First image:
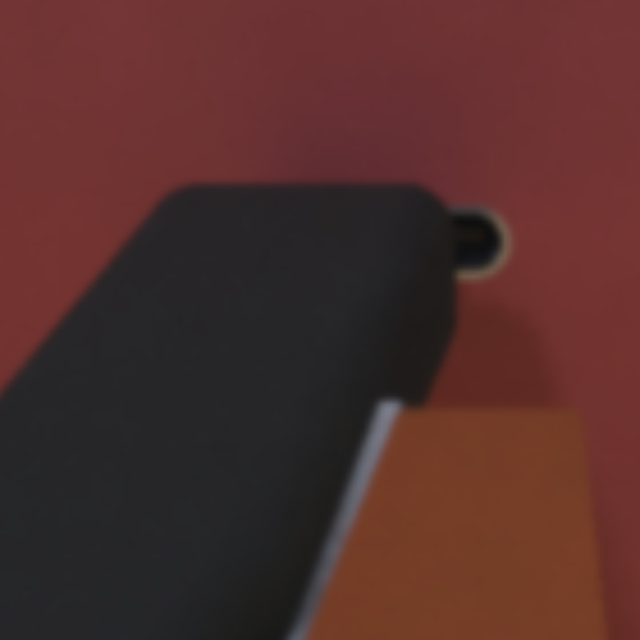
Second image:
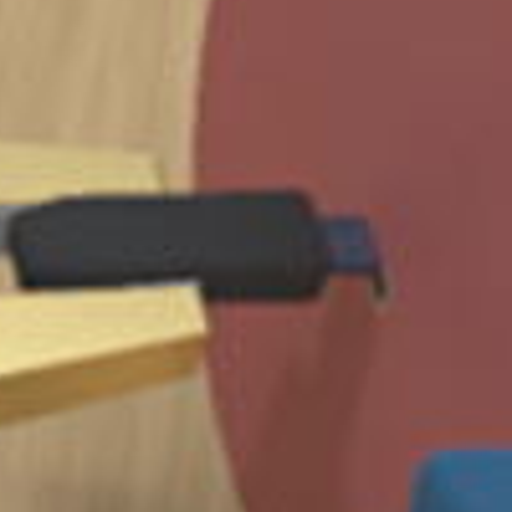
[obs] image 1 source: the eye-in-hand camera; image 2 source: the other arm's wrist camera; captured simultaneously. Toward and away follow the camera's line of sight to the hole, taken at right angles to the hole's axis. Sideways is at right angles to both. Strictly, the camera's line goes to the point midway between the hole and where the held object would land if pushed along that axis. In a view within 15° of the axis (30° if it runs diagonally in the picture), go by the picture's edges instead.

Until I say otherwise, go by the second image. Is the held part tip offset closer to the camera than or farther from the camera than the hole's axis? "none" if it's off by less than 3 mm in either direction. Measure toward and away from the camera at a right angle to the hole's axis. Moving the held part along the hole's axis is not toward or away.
none

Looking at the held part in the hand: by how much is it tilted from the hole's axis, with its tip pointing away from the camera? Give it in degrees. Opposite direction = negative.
0

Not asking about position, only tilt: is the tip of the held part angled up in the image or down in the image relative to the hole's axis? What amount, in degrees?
0°

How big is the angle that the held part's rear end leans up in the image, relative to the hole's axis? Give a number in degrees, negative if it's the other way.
0

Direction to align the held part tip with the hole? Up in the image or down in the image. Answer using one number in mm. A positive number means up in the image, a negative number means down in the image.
-3

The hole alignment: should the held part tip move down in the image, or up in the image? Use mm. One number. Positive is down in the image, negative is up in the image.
3
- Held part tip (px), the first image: [345, 207]
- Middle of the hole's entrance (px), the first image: [406, 241]
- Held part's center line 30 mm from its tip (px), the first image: [132, 555]
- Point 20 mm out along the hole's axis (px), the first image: [296, 458]
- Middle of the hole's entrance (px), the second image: [374, 271]
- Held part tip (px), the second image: [371, 244]
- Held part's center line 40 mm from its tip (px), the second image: [28, 251]
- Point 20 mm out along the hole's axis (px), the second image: [204, 276]
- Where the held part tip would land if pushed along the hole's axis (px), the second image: [372, 244]
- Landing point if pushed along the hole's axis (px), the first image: [346, 205]
